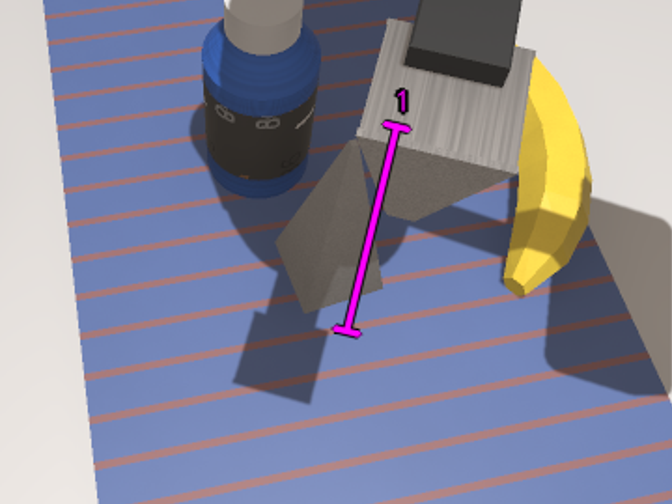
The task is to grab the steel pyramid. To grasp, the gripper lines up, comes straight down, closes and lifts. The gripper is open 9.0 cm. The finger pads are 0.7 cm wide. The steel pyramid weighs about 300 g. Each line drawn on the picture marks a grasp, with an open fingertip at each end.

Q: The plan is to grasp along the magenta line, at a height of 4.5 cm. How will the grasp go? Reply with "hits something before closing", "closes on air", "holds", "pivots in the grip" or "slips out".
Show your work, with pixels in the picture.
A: Open fingertips: (346, 331) and (396, 126)
Way in: clear.
The fingers overlap it by 1.1 cm from their tips.
They meet a corner or a slope.
That's too steep for friction to hold.
Answer: slips out
